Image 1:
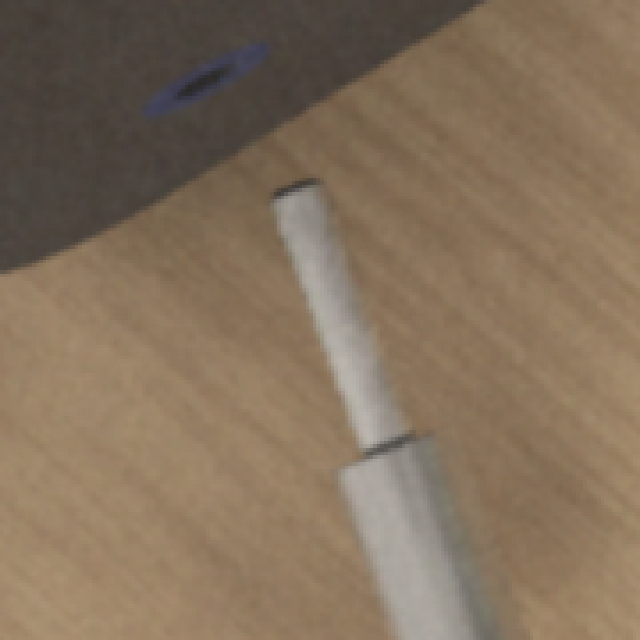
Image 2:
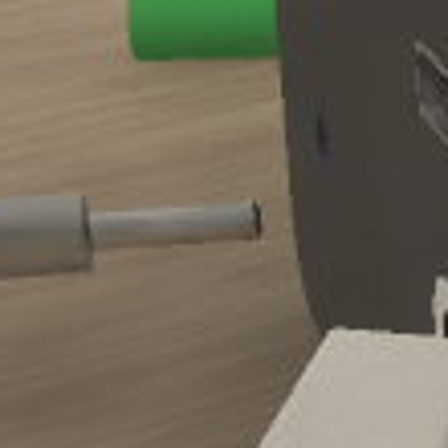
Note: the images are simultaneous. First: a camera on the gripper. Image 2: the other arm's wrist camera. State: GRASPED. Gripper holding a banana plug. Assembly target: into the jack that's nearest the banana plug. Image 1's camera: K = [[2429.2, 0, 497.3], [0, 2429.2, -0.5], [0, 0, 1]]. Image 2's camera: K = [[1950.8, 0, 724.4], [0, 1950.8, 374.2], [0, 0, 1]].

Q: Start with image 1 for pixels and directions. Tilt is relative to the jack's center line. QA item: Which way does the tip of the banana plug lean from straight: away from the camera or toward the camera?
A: The tip leans 4° toward the camera.
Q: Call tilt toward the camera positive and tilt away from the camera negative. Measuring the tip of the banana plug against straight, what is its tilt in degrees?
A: +4°
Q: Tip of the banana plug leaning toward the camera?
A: Yes
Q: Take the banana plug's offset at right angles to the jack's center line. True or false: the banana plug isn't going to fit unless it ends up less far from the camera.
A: True
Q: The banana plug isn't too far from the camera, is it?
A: Yes, it is.
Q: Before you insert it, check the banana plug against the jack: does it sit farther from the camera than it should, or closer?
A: Farther
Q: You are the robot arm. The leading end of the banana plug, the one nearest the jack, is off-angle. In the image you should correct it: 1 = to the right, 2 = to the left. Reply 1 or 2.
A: 2
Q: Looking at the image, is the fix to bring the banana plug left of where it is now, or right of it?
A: The fix is to bring it left.
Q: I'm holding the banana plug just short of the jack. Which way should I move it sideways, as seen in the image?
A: Left.
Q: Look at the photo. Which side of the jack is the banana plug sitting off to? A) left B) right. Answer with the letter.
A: B
